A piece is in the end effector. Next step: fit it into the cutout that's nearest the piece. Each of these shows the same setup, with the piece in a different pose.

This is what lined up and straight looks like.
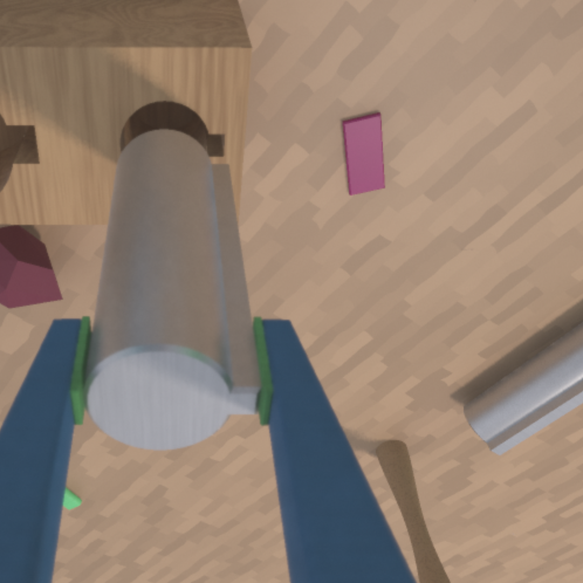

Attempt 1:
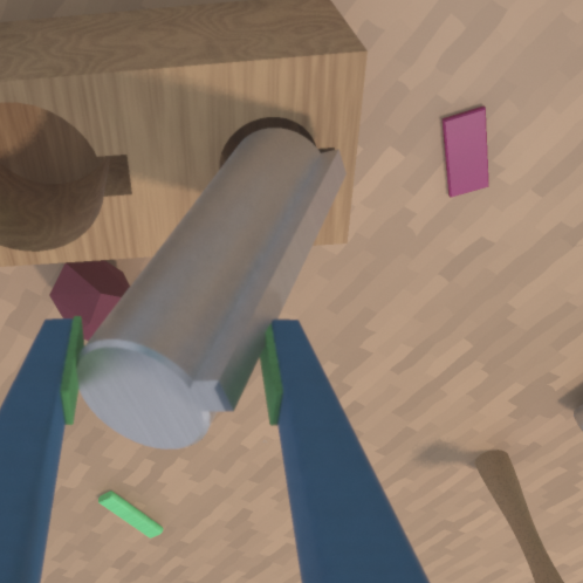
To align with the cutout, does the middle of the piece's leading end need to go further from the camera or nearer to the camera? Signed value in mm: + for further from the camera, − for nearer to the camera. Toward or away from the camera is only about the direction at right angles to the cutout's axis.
-0.9

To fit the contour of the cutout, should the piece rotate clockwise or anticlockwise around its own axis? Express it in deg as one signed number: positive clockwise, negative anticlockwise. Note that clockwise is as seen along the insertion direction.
20

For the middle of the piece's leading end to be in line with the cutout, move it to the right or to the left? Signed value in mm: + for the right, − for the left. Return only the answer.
-2.5
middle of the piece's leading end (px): [279, 174]
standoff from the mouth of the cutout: 6.4 mm

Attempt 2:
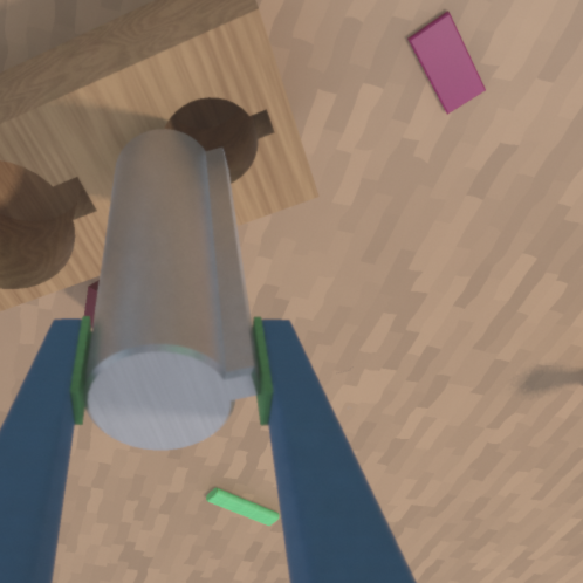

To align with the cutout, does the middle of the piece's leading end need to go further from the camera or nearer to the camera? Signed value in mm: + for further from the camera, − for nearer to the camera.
-6.1

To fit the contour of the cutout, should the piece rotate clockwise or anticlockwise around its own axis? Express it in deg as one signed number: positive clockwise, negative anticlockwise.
-7

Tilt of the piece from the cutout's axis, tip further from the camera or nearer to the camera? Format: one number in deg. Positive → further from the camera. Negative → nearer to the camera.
0

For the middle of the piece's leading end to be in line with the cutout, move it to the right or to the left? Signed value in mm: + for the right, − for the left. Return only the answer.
15.0
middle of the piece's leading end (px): [163, 173]
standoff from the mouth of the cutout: 6.2 mm

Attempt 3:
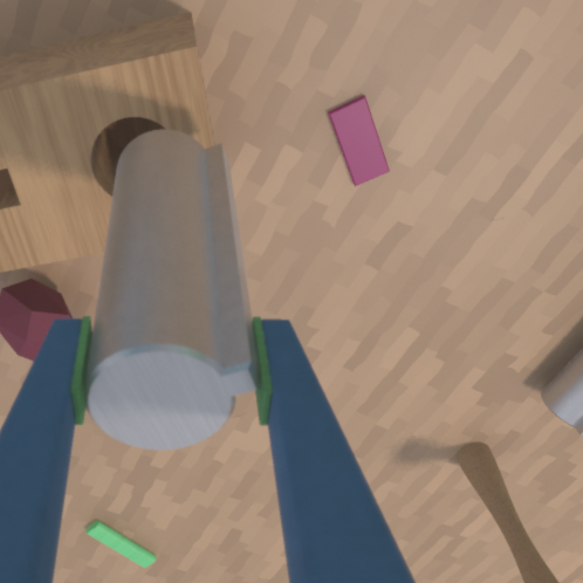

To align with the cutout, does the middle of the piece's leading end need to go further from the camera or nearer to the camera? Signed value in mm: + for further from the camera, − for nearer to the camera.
3.6

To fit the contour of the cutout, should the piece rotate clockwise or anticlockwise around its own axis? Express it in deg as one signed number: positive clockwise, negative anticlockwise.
9

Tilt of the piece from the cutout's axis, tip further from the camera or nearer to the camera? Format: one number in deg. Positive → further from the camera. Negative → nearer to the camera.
-6

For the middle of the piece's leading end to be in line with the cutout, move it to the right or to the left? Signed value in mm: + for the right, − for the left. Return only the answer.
-9.9
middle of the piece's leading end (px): [164, 174]
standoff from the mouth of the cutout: 18.0 mm
